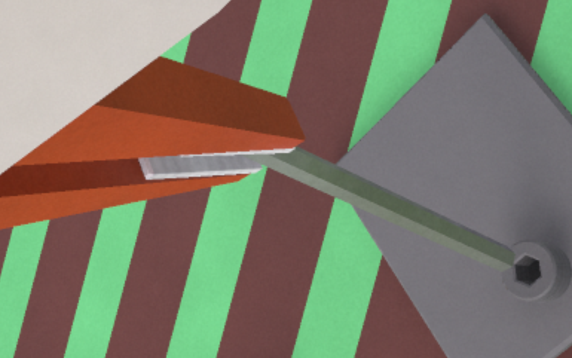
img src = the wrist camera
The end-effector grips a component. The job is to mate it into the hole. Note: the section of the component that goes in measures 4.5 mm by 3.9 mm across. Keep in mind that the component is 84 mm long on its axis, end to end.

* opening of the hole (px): (526, 269)
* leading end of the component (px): (505, 259)
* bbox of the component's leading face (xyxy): [494, 247, 516, 271]
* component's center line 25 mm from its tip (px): (411, 216)
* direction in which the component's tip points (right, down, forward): [0.74, 0.34, 0.58]
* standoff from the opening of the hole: 8.2 mm
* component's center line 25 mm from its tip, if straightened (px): (425, 246)
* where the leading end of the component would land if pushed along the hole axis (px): (528, 263)
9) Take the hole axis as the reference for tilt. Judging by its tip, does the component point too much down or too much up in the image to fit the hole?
down
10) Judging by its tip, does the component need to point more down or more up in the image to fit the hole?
up
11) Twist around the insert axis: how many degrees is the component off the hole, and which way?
15°, clockwise
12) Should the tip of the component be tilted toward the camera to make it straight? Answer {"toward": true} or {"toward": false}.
{"toward": false}
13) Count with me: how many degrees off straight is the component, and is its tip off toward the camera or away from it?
8 degrees, toward the camera.
